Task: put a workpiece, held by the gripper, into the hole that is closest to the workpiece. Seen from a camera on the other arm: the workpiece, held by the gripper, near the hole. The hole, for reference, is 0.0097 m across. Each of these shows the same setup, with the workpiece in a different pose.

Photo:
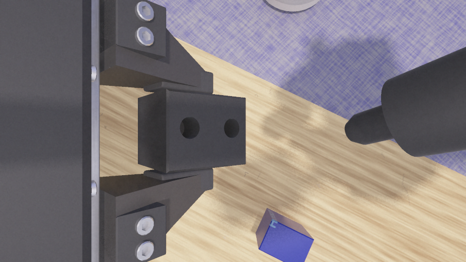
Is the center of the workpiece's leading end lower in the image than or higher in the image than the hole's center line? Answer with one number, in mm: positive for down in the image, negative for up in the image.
+1.6
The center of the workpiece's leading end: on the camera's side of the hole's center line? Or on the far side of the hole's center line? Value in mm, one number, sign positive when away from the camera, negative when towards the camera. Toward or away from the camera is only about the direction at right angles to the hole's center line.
-4.5
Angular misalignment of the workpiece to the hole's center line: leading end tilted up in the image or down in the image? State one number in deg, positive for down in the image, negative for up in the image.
+14.9
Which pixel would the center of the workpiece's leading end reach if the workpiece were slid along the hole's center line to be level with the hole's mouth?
(224, 131)

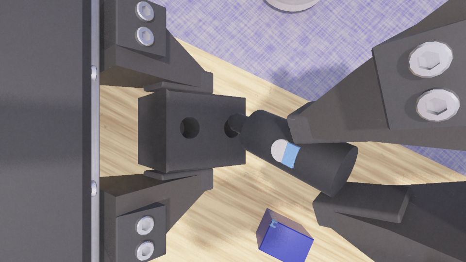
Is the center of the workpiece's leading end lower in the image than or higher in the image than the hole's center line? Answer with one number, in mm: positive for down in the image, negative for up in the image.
-4.2
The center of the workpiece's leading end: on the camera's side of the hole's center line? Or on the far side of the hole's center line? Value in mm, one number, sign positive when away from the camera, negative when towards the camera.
-1.1
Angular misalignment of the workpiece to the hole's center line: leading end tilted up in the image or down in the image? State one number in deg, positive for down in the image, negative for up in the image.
-21.4
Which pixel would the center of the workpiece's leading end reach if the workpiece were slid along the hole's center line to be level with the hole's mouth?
(229, 119)

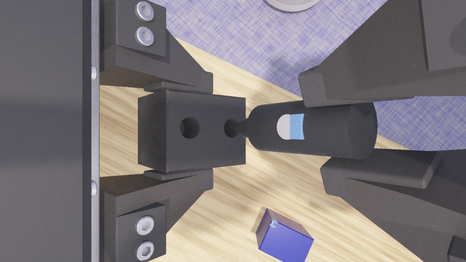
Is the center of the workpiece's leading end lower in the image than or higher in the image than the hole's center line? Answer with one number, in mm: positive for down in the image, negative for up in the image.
0.0
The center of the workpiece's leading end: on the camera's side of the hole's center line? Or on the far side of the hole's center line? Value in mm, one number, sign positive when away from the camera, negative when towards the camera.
0.0
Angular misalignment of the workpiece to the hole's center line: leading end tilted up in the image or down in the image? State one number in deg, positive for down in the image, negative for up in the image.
0.0
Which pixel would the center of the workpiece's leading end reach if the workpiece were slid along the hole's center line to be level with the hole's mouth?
(231, 128)

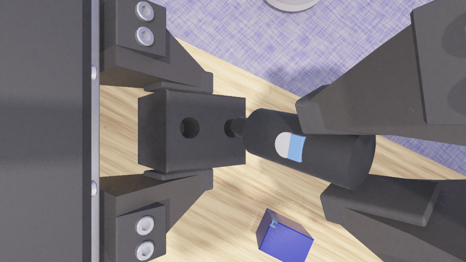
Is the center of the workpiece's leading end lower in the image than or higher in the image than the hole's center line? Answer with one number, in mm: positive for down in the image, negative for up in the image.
-1.3
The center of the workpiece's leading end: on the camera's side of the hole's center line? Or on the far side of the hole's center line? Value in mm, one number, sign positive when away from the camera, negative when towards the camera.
-4.4
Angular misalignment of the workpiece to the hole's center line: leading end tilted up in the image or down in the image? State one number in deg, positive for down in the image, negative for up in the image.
-11.4
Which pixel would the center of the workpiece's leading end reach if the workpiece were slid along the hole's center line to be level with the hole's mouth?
(224, 125)

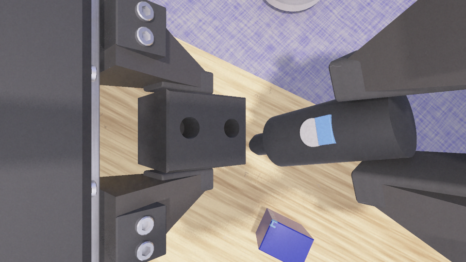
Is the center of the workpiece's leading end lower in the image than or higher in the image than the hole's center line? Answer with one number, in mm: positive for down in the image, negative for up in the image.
+7.8
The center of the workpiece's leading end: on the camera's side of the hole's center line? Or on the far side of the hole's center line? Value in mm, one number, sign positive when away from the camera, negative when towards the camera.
-2.2
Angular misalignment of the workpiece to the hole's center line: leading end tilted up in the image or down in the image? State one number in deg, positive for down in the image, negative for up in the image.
+9.6
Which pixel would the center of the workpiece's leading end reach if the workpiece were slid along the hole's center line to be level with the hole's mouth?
(227, 143)
